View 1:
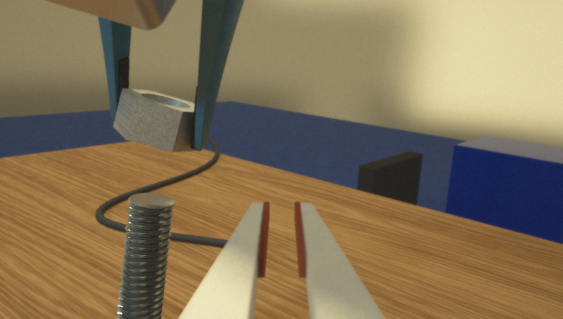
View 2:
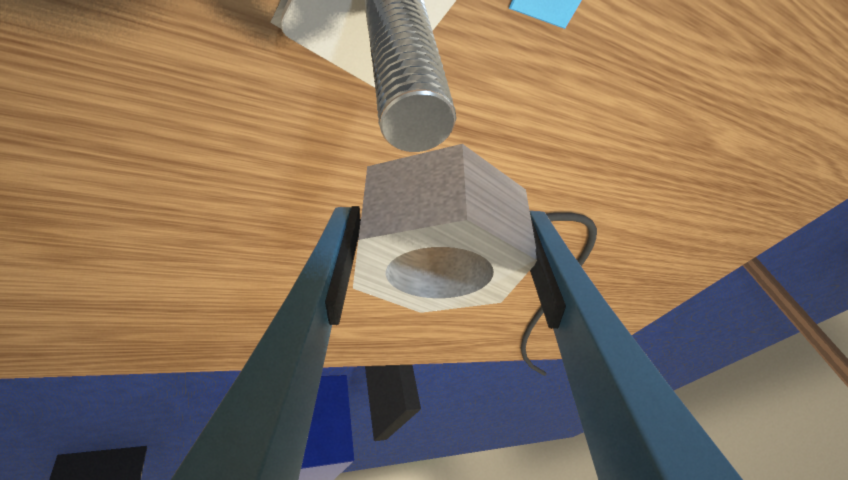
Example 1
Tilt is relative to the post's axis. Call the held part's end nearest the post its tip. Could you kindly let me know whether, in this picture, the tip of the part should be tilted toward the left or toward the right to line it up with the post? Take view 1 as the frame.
The tip should be tilted toward the right.
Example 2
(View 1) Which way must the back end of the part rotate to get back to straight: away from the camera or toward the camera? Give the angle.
Away from the camera, 4°
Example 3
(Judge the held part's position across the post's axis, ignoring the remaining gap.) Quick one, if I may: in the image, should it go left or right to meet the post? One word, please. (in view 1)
right
